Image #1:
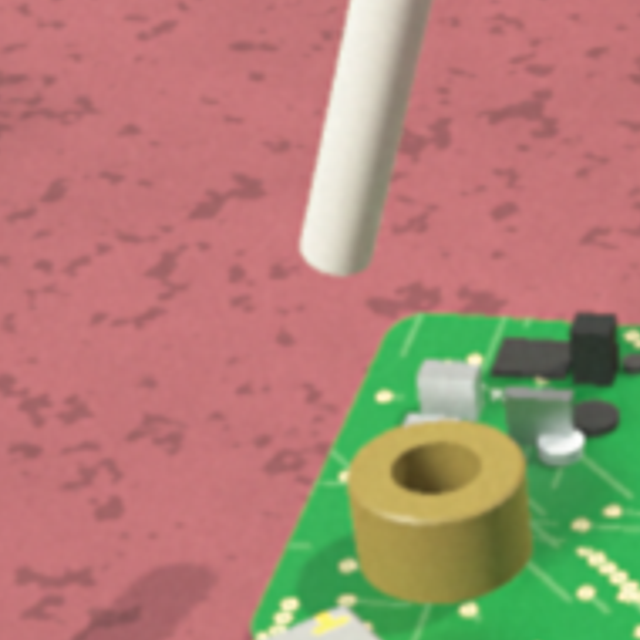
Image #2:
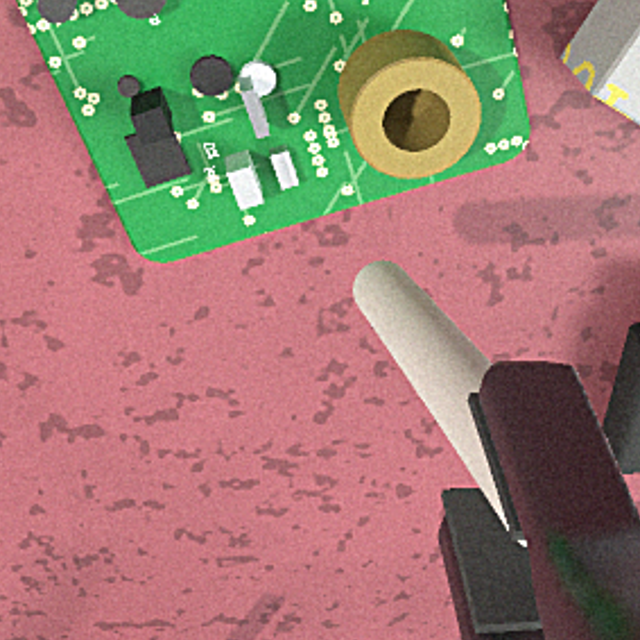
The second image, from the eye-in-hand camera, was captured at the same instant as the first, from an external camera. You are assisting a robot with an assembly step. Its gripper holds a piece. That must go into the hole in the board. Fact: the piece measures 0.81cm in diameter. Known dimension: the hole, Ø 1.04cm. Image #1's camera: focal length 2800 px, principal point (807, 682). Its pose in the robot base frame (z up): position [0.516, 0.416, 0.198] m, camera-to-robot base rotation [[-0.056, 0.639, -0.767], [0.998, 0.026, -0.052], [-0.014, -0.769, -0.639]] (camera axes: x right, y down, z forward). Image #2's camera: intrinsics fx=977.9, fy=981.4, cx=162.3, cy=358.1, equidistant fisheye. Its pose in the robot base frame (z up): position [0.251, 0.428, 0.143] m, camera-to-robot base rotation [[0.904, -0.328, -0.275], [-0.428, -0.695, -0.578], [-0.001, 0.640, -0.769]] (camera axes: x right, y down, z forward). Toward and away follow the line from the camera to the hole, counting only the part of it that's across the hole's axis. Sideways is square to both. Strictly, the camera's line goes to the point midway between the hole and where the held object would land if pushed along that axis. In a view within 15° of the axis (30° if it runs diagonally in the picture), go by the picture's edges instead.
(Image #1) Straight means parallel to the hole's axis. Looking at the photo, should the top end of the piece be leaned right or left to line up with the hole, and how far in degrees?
Left, 15.1°

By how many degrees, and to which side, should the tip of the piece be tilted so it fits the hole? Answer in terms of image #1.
15.1° to the right

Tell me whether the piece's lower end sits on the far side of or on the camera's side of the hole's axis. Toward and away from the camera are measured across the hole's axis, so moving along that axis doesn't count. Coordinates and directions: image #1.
far side

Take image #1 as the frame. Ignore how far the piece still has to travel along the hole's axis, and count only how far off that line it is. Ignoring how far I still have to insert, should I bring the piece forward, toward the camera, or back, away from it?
I should bring it forward.

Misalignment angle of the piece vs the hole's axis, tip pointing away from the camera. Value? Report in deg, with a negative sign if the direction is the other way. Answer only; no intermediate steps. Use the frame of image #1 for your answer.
13.6

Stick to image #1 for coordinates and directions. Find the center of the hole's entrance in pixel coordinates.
(436, 468)

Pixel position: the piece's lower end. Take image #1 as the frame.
(336, 250)

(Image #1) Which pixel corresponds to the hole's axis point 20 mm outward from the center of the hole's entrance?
(418, 318)

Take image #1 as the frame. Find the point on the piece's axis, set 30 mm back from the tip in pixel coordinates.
(382, 43)

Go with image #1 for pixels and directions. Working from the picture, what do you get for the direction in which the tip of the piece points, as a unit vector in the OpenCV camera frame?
[-0.28, 0.61, 0.74]

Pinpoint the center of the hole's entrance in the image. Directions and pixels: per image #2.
(416, 120)

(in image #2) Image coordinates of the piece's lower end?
(381, 288)

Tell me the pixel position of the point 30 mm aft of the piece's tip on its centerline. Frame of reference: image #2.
(440, 362)

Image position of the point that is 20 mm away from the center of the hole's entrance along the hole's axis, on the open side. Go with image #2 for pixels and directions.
(449, 188)

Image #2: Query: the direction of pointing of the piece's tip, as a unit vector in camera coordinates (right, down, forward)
[-0.01, -0.33, 0.94]

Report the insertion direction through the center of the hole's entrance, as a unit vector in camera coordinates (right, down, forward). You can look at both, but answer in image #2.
[0.00, -0.64, 0.77]

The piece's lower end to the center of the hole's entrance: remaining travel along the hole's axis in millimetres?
20.3 mm

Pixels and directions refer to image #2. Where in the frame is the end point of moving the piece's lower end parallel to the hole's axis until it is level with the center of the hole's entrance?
(358, 212)

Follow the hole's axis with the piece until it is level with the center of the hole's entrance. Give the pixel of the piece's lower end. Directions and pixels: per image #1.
(357, 400)

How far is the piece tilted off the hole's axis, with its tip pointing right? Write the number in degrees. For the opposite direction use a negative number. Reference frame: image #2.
-9.3
